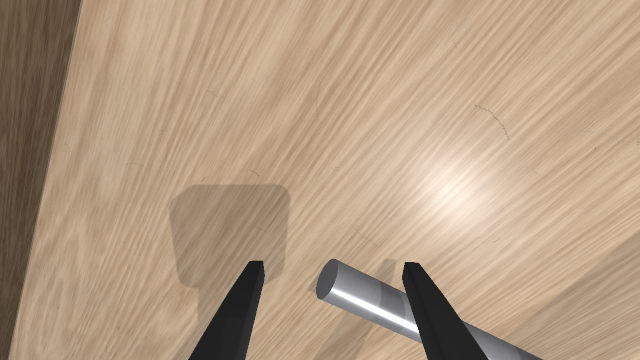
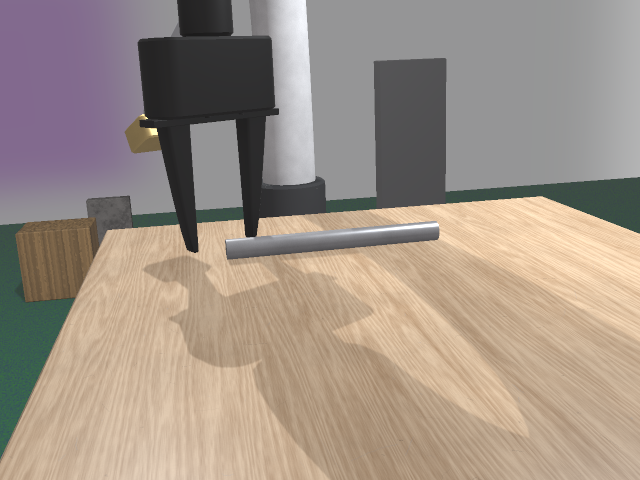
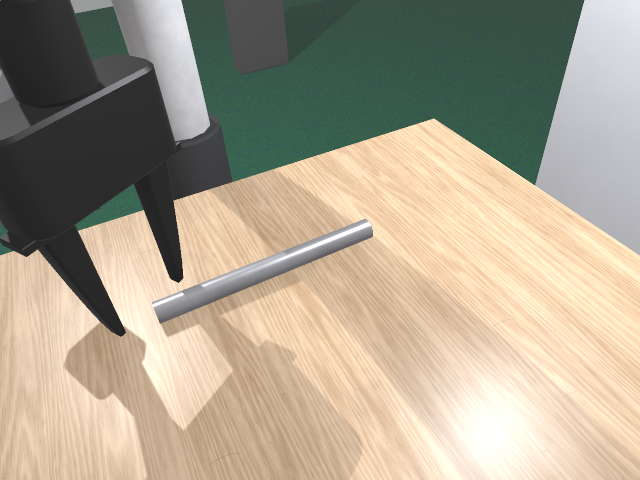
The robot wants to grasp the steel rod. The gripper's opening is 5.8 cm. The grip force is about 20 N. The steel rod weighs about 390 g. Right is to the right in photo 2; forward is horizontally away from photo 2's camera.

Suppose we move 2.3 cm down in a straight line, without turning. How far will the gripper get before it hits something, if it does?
About 1.3 cm
